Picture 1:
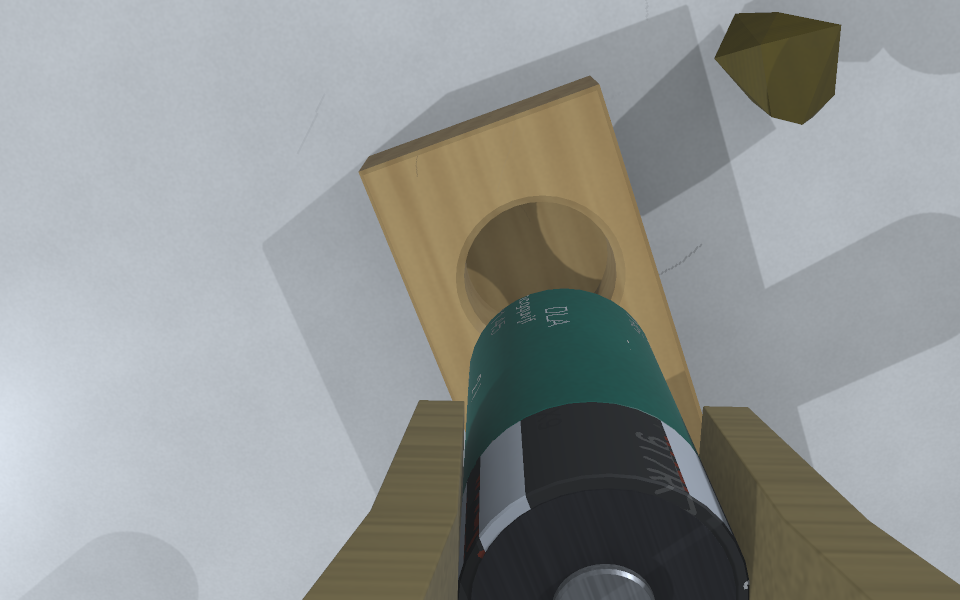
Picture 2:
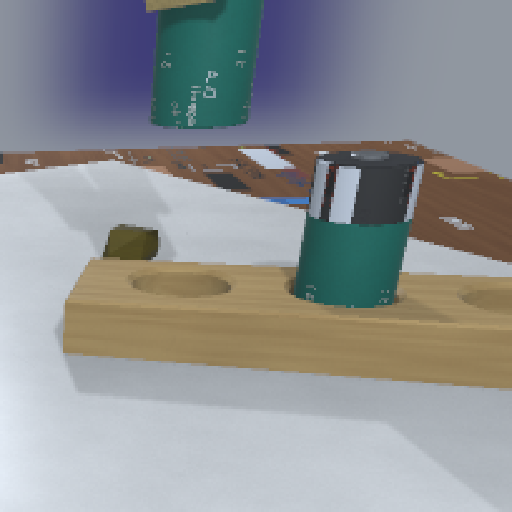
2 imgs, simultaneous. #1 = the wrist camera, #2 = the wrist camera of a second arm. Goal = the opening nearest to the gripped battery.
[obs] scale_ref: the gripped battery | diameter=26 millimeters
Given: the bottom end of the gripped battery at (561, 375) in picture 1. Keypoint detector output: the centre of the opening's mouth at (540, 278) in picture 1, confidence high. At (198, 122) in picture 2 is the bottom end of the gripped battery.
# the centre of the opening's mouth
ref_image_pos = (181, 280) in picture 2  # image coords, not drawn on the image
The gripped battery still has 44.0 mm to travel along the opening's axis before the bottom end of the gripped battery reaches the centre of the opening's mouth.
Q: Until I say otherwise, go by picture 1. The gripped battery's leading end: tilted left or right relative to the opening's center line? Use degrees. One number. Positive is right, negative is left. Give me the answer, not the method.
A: 0

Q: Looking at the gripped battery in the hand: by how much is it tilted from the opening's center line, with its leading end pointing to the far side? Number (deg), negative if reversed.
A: 0

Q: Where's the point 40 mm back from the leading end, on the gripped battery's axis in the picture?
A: (591, 539)

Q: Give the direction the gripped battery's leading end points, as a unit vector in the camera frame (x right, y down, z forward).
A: [0.01, -0.33, 0.94]

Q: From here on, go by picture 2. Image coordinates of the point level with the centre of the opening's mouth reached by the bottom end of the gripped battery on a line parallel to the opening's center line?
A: (181, 280)

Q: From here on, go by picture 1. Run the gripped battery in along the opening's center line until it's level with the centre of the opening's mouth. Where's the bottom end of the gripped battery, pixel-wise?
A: (542, 277)
